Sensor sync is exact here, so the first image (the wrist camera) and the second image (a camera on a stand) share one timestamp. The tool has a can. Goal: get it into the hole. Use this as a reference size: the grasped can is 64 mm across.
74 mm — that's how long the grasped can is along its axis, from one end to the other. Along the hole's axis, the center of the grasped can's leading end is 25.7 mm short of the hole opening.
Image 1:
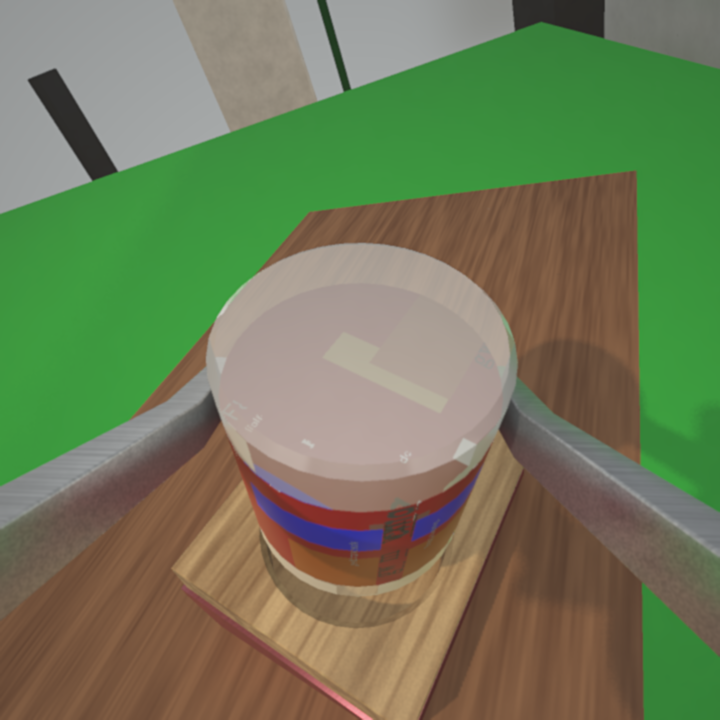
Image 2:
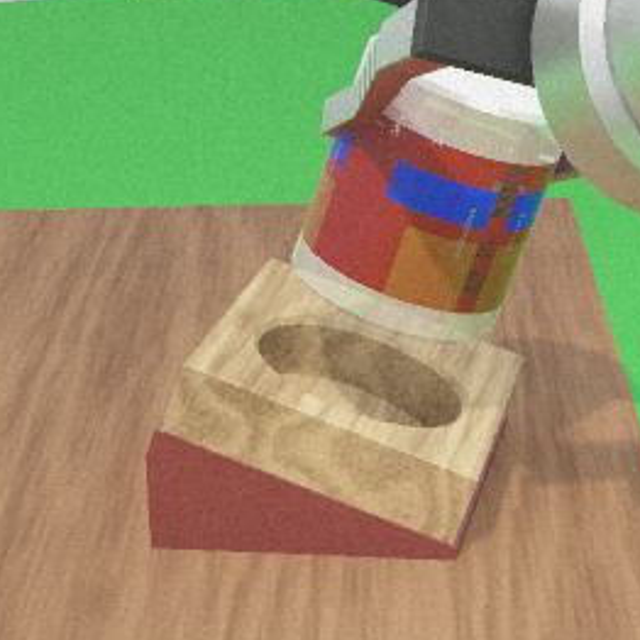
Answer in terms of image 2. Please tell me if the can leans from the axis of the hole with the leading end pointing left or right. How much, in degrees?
0°
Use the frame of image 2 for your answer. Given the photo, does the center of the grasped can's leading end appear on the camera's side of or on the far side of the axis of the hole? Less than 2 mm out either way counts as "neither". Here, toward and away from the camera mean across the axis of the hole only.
neither
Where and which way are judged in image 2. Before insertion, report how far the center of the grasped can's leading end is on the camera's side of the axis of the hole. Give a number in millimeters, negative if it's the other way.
0
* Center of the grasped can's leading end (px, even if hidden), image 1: [358, 490]
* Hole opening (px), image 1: [357, 520]
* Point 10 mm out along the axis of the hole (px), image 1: [357, 509]
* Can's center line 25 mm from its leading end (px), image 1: [359, 451]
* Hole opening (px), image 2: [363, 369]
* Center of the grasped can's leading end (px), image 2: [391, 295]
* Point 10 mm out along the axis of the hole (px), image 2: [373, 340]
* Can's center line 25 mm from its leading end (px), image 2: [419, 221]
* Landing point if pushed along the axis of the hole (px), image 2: [363, 370]
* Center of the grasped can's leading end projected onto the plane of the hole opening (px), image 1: [357, 522]
